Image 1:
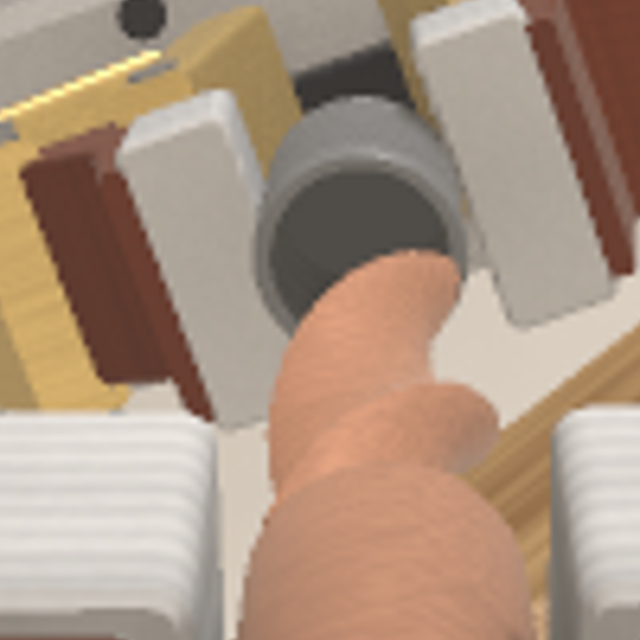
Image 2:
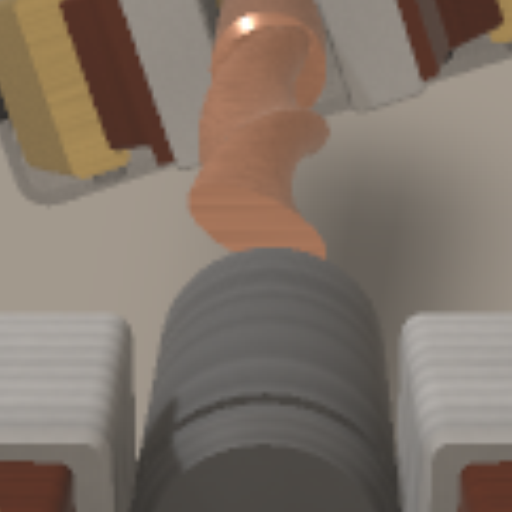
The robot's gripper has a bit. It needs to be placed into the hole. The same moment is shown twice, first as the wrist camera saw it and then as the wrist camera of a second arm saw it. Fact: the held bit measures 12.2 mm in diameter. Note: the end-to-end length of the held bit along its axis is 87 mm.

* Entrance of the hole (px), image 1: (360, 258)
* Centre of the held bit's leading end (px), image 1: (382, 331)
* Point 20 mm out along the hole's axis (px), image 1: (358, 325)
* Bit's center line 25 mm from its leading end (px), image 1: (384, 444)
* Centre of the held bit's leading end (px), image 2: (257, 228)
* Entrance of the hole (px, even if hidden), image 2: (272, 350)
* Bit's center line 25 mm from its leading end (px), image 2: (263, 136)
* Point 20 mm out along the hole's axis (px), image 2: (276, 245)
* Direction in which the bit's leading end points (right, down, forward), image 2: [-0.02, 0.38, -0.93]
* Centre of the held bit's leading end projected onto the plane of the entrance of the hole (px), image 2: (249, 350)
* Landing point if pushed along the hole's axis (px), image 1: (381, 250)
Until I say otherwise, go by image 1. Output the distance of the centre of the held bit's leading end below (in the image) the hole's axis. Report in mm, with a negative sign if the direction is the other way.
-0.5
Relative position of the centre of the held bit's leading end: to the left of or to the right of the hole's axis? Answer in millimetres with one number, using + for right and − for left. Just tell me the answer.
1.5
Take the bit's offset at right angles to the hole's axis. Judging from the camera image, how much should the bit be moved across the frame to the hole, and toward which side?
1.5 mm toward the left
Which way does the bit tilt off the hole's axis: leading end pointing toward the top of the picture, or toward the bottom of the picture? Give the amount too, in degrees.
0.0°
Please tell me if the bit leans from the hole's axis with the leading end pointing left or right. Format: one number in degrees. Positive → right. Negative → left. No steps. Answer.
0.0
